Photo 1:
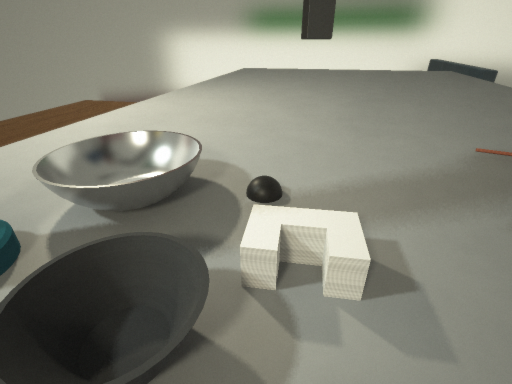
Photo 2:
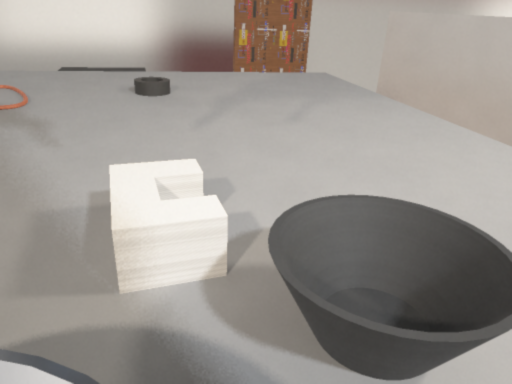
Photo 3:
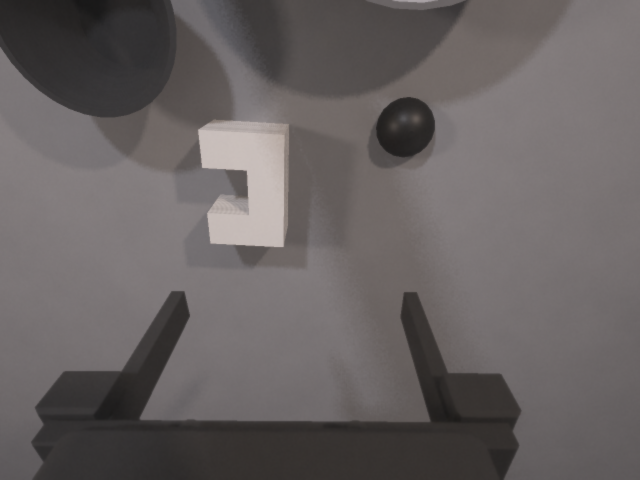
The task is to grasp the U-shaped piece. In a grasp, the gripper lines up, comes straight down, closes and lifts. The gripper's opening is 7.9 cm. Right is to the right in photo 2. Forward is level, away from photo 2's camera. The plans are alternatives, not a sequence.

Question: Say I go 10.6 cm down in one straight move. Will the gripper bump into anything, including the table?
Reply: No.

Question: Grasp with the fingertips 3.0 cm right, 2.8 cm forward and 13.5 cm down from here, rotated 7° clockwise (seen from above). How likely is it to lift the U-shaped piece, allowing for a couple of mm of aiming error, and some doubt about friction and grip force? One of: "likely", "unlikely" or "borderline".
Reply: likely

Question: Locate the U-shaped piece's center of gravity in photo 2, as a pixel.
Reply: [157, 216]

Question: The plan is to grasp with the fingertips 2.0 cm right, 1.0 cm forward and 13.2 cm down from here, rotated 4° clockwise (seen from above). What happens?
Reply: It's held firmly, and lifts cleanly.

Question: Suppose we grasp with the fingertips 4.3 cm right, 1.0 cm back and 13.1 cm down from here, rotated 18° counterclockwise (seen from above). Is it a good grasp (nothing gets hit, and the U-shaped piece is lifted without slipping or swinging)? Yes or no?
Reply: Yes

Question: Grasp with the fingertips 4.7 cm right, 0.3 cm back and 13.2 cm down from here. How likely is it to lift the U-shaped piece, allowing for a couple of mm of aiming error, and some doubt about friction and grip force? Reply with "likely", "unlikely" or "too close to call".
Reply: likely

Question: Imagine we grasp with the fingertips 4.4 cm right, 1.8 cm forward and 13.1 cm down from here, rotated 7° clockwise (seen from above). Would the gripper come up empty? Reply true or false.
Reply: false

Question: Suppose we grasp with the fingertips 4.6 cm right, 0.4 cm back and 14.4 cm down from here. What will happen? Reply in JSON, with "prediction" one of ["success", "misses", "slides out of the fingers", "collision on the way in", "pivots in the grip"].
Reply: {"prediction": "success"}

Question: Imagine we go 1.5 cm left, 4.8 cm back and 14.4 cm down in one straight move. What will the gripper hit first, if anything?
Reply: The U-shaped piece
